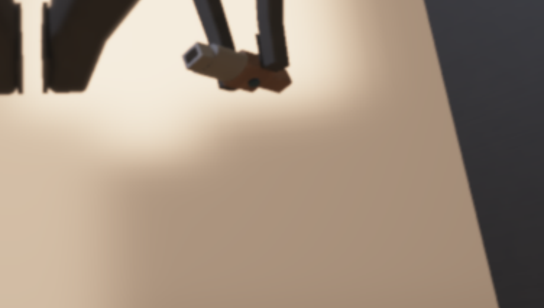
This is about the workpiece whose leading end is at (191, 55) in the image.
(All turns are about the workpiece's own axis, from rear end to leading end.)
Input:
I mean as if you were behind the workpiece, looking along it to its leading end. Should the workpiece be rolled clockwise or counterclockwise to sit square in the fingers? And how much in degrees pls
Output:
Counterclockwise, 15 deg
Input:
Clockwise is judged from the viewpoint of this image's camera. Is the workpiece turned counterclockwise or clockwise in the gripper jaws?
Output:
Counterclockwise
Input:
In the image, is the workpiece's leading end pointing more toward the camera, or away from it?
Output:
Toward
